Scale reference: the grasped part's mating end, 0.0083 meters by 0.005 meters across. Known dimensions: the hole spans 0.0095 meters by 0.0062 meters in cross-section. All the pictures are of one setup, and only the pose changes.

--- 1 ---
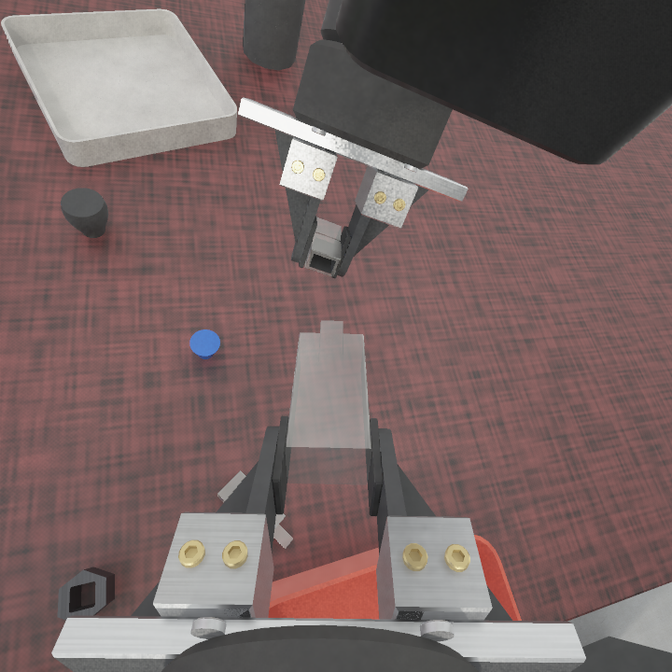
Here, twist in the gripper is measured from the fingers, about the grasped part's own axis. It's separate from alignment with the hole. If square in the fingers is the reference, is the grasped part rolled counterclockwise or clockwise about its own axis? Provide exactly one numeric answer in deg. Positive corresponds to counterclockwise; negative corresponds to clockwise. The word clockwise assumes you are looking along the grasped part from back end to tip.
0

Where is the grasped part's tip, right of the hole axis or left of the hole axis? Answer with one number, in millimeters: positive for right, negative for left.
4.8

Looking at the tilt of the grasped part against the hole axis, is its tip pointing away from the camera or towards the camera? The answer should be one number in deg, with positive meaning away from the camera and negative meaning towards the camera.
0
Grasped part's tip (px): (331, 325)
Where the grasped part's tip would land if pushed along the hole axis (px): (332, 291)
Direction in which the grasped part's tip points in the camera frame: [0.00, -0.62, 0.78]

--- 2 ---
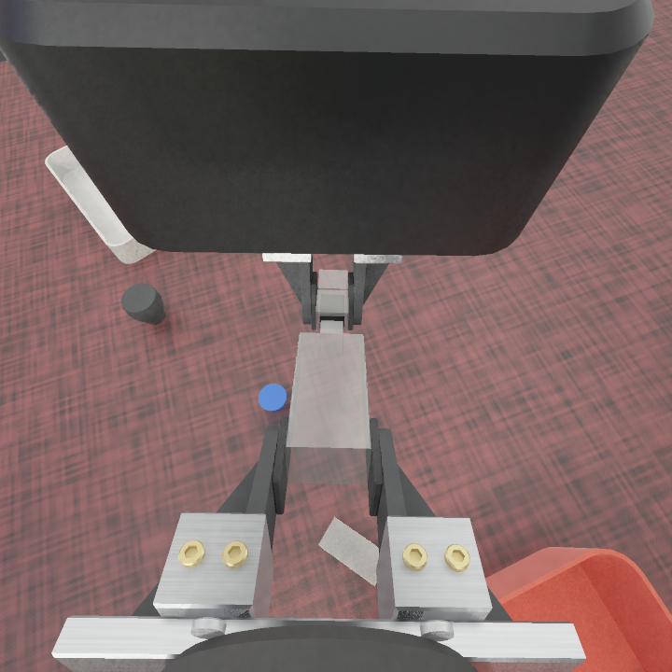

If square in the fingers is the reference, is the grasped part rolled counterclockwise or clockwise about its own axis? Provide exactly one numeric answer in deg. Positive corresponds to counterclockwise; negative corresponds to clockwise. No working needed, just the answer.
0

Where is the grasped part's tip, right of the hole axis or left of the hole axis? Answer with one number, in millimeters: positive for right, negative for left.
0.0

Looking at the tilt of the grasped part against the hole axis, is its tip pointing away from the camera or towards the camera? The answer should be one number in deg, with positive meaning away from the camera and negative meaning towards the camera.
0
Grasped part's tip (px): (331, 325)
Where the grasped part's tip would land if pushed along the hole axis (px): (331, 322)
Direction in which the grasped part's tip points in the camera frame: [0.00, -0.62, 0.78]

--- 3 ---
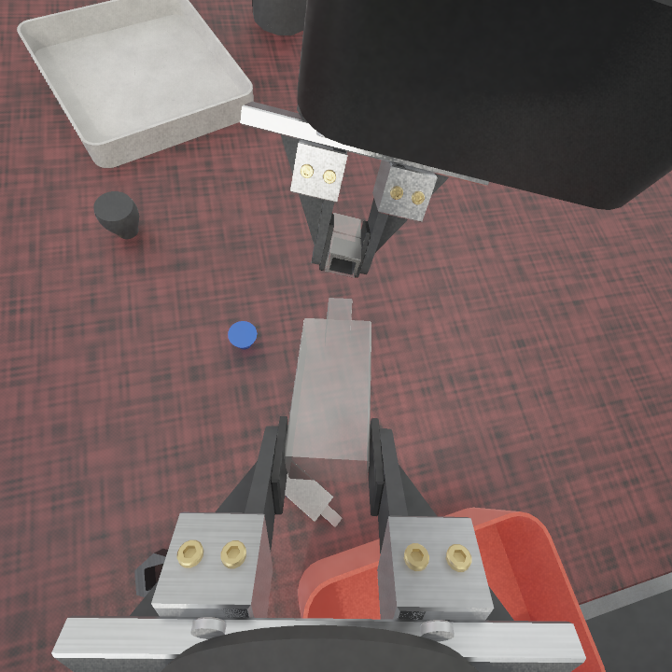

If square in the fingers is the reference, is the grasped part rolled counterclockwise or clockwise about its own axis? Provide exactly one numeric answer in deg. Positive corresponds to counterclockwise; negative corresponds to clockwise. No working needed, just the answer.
2

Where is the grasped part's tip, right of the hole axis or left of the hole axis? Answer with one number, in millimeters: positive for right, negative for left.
-0.1

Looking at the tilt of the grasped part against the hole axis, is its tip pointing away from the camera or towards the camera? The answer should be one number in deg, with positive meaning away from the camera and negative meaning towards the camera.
-8
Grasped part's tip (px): (340, 302)
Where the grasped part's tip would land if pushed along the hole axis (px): (342, 269)
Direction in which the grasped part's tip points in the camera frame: [0.06, -0.78, 0.62]

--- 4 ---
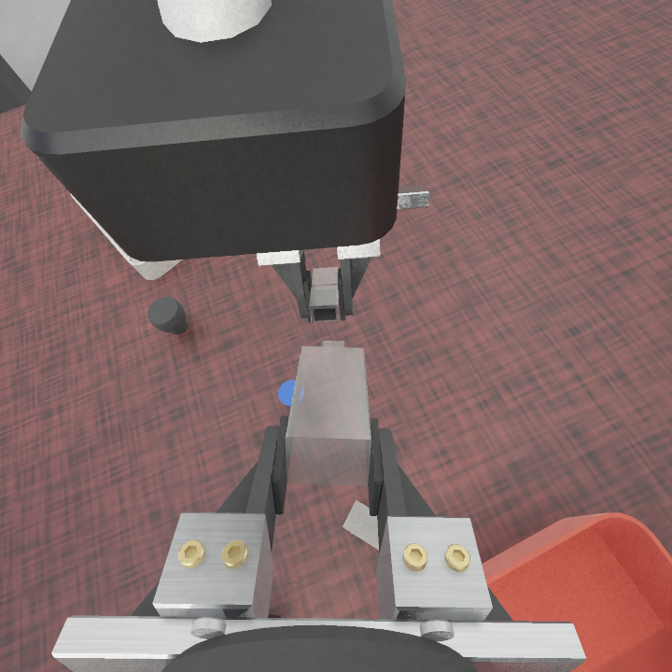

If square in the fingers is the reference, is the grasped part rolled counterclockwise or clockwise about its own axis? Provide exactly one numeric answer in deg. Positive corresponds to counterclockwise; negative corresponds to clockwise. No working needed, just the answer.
0

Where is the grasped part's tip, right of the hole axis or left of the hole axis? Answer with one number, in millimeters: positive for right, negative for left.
4.0

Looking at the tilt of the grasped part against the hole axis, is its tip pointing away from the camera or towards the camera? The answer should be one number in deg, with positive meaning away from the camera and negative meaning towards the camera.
11
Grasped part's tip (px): (333, 346)
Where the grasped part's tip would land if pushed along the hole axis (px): (334, 315)
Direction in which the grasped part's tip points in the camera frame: [0.01, -0.46, 0.89]

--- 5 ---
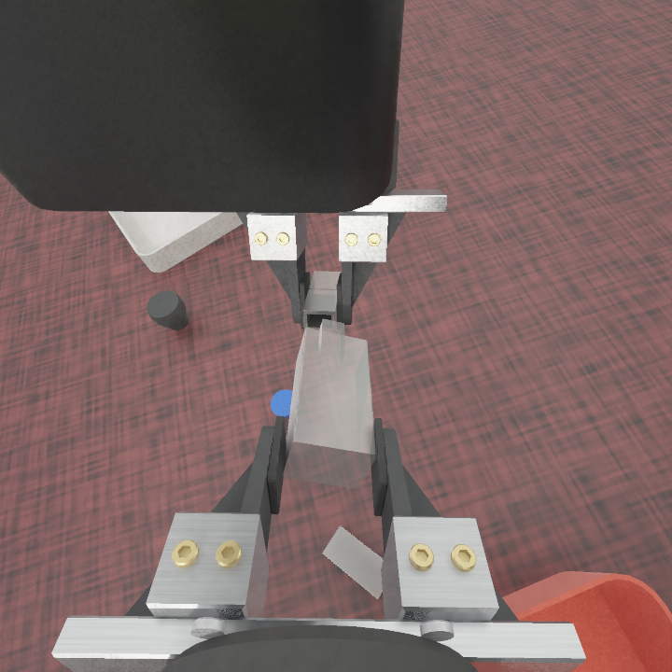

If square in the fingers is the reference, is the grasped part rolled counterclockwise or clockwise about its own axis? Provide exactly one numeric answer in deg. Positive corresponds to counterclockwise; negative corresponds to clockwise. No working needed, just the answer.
-13

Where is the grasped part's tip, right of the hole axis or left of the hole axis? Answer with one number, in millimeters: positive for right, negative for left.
5.1

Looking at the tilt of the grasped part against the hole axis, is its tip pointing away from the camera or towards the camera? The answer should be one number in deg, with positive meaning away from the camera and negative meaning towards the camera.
-1
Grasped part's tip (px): (331, 325)
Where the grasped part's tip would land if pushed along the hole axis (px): (332, 320)
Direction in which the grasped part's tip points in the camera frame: [0.00, -0.62, 0.78]

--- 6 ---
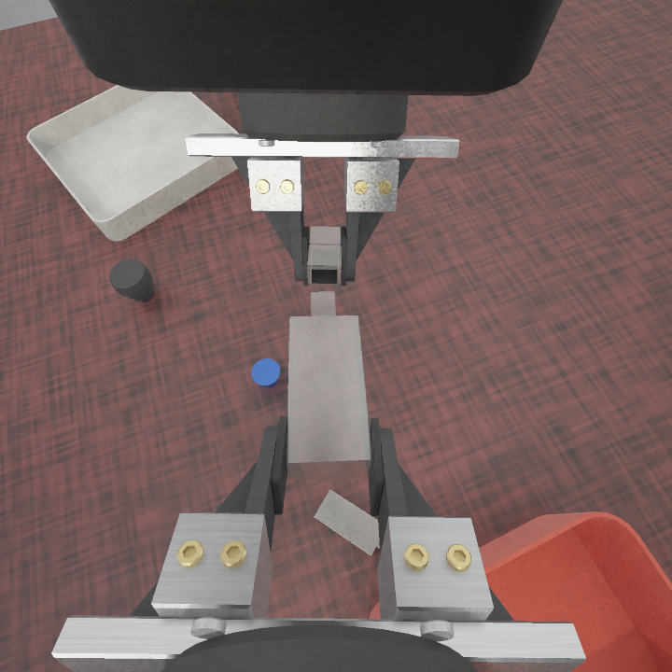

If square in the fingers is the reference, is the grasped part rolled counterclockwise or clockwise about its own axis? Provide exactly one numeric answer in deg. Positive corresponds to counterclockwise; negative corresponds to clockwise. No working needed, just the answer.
-1

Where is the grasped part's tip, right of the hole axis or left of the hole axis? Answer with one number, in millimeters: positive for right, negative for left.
-0.5

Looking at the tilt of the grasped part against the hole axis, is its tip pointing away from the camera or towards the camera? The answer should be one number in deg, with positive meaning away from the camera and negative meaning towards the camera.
-15
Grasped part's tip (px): (322, 296)
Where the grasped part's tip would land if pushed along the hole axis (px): (323, 279)
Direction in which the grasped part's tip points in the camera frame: [-0.05, -0.82, 0.57]

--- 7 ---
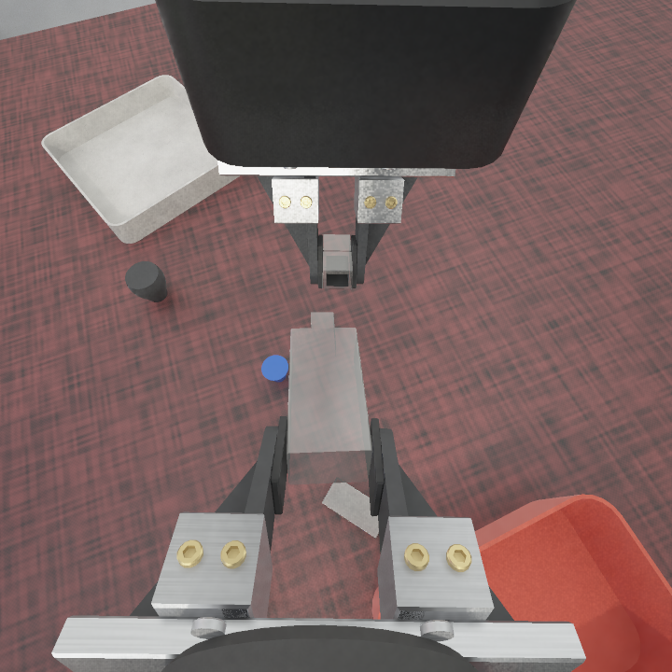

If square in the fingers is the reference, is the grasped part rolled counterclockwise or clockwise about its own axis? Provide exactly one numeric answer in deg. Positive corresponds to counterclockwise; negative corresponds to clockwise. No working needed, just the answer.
0

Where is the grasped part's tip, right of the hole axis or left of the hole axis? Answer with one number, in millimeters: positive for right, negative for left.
-6.2

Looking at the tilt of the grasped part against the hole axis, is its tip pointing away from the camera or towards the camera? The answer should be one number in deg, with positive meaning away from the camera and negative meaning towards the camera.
-3
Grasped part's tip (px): (322, 317)
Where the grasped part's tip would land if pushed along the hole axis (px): (322, 280)
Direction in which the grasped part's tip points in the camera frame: [-0.07, -0.68, 0.73]

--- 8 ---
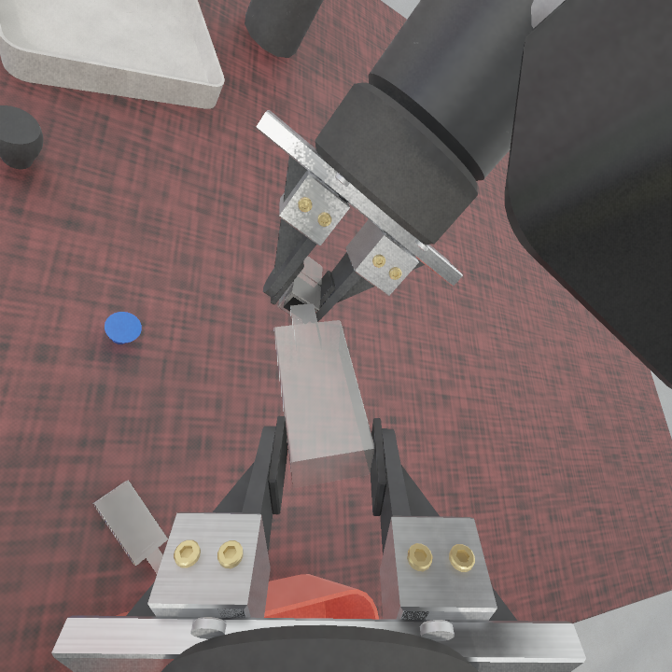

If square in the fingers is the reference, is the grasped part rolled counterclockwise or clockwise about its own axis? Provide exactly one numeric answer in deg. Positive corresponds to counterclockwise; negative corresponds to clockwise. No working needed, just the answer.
-1

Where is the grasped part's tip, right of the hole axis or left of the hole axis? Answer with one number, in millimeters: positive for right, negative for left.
1.3

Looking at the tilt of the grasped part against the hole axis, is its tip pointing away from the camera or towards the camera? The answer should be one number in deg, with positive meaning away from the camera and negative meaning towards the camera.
-8
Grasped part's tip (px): (301, 309)
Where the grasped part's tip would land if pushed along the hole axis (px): (302, 306)
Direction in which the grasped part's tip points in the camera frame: [-0.20, -0.73, 0.65]
